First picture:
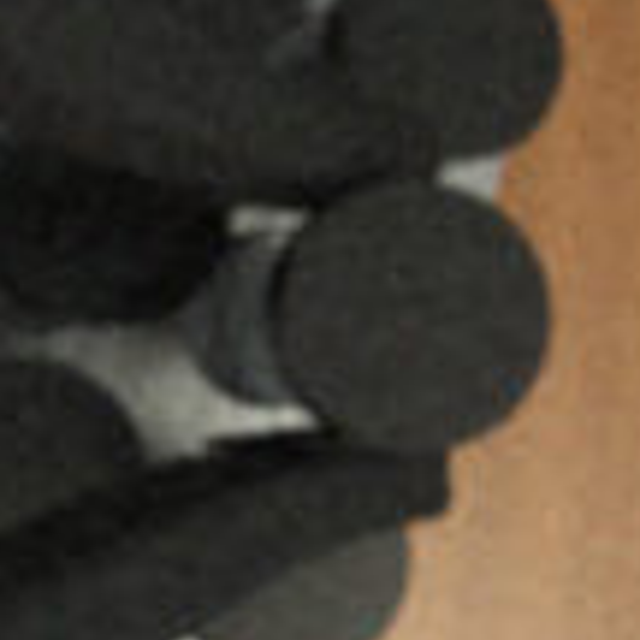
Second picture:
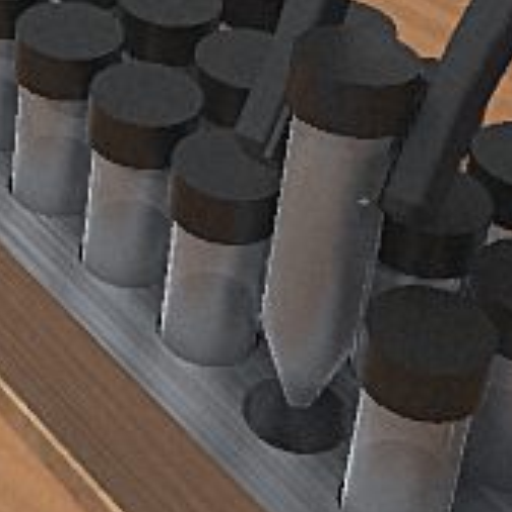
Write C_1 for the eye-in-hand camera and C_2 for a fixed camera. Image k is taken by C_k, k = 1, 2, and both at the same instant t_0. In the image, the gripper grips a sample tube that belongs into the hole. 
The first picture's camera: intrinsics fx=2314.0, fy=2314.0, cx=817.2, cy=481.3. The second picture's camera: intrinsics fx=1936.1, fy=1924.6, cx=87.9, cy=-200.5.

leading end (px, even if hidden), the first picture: (273, 320)
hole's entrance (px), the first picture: (269, 319)
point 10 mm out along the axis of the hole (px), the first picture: (298, 314)
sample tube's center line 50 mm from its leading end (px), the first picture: (384, 317)
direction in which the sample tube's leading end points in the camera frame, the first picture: [-0.38, -0.06, 0.92]
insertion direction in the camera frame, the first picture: [-0.47, -0.02, 0.88]
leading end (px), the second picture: (298, 400)
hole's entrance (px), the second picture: (296, 414)
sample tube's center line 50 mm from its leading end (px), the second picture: (345, 127)
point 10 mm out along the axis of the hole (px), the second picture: (304, 366)
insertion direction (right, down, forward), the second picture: [-0.08, 0.90, 0.43]
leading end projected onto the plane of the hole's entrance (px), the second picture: (296, 412)
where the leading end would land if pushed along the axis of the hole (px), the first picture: (266, 321)
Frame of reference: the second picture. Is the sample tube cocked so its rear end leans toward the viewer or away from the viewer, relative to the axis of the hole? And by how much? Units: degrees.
away, 6.1°
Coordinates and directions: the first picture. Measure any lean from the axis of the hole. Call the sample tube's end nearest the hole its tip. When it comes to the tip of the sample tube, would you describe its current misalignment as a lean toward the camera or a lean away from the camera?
Away
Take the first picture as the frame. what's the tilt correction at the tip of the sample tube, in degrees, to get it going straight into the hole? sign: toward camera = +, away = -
+5.9°
